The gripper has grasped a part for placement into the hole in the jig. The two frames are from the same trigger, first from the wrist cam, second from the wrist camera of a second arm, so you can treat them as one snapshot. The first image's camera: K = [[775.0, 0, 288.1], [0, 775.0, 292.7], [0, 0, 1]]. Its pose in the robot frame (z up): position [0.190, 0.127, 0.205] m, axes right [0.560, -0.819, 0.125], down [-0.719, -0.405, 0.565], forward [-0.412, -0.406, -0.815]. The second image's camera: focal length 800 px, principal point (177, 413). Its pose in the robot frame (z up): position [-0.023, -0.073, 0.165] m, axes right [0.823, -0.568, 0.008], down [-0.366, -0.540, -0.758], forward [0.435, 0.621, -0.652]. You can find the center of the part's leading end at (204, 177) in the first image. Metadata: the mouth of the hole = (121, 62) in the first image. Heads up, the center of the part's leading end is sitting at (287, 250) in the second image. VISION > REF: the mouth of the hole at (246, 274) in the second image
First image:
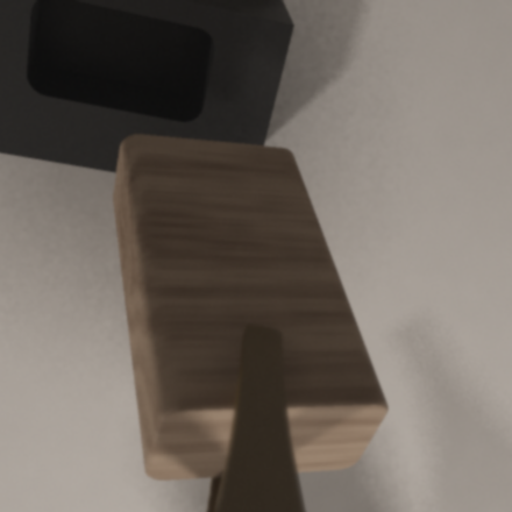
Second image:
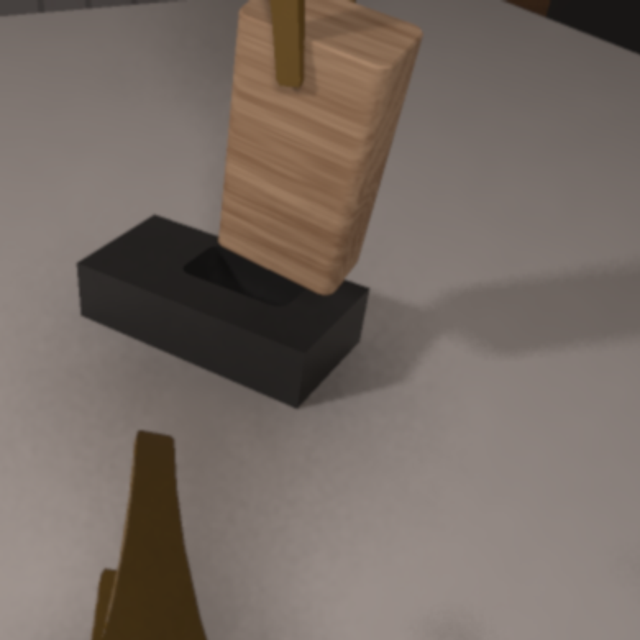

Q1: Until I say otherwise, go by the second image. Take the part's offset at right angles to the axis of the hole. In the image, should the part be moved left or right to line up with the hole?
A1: Left
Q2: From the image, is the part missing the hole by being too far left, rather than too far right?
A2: No
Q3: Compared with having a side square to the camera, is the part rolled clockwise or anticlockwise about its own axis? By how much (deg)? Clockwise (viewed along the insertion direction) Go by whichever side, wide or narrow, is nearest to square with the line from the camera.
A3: clockwise, 23 deg
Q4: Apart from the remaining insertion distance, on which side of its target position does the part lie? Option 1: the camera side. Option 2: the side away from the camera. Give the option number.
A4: 1
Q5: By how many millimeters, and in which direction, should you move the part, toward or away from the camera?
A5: 23 mm away from the camera
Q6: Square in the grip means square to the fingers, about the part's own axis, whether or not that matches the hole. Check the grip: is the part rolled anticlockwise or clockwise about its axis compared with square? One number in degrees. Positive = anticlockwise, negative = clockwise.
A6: 1
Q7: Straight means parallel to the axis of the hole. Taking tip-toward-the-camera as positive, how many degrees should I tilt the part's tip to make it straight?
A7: 14 degrees
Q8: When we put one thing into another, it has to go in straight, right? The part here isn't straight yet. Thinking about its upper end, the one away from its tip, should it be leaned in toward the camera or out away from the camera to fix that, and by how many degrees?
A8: Out away from the camera, 14 degrees.
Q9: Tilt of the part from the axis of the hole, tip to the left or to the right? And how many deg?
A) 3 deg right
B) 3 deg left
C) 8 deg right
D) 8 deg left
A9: B
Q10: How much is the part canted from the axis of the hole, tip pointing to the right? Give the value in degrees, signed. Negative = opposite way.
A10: -3
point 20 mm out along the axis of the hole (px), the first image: (116, 92)
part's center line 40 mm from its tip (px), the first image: (236, 308)
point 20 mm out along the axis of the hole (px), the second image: (250, 220)
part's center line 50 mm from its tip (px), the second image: (315, 100)
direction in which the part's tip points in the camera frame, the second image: [-0.03, 0.57, 0.82]
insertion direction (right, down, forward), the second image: [-0.01, 0.76, 0.65]
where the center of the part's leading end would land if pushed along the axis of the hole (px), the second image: (280, 314)
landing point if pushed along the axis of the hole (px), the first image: (200, 137)
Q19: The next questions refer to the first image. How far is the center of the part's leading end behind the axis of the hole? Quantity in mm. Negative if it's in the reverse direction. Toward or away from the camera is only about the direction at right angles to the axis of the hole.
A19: 17
